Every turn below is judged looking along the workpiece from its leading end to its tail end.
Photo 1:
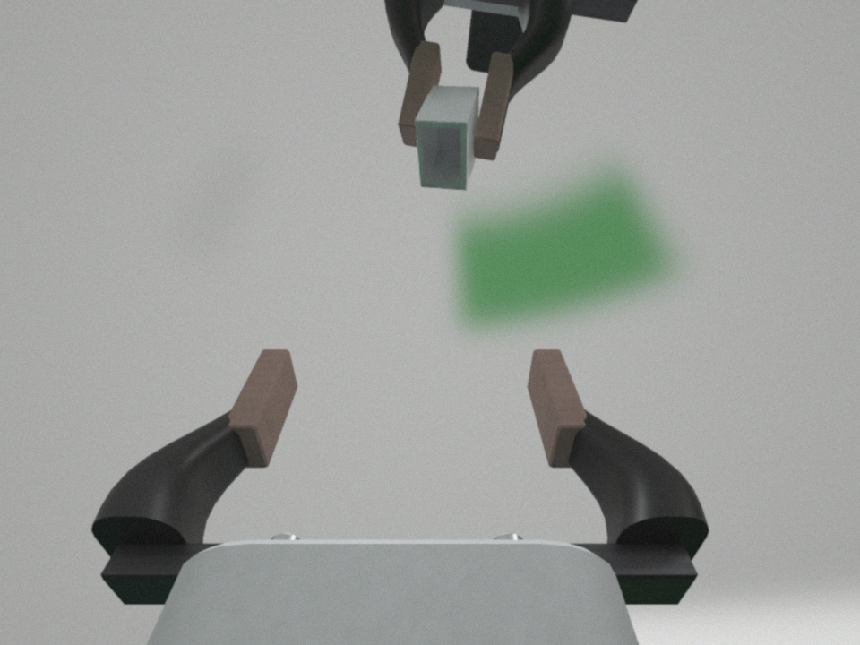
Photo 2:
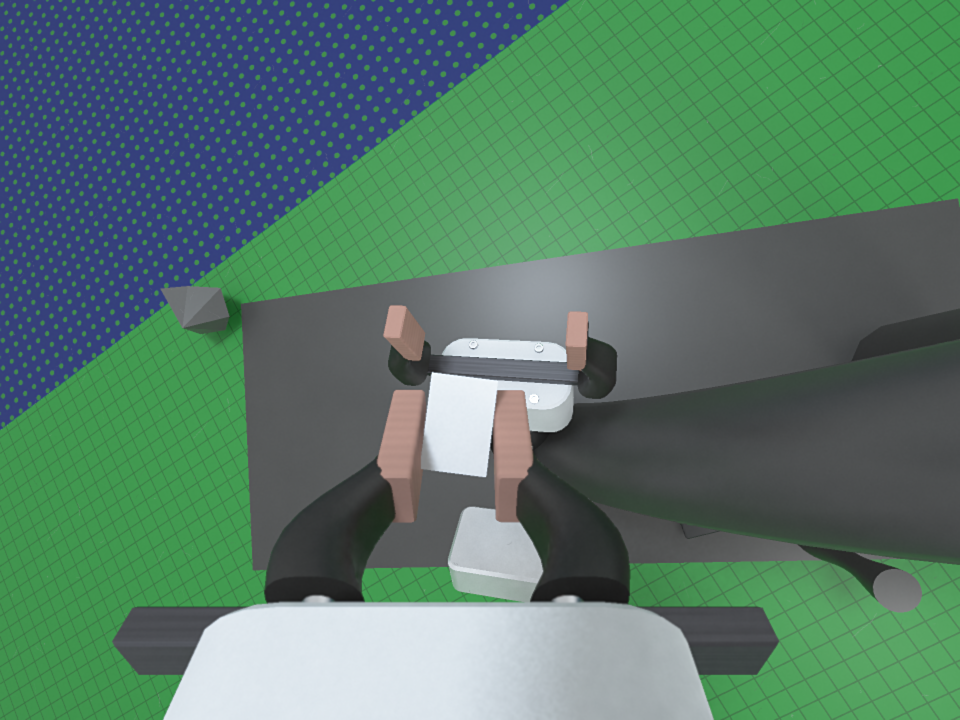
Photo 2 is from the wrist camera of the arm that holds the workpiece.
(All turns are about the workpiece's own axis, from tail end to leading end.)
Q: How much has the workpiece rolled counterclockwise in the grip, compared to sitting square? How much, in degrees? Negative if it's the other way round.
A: 7.2

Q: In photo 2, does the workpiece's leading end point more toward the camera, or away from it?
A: away
